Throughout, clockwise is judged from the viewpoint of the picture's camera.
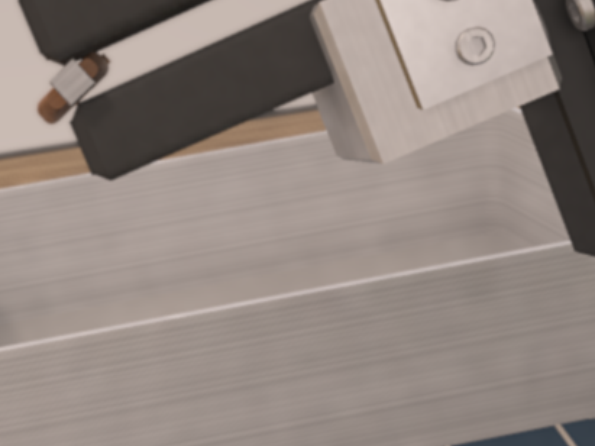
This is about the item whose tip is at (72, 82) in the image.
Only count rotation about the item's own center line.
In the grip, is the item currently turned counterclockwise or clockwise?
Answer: Counterclockwise
